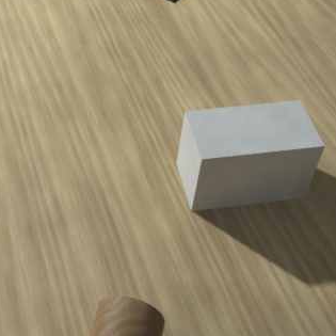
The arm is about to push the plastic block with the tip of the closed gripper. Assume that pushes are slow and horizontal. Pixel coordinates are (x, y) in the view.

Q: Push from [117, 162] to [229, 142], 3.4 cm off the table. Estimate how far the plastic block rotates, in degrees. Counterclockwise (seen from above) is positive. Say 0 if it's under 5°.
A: 0
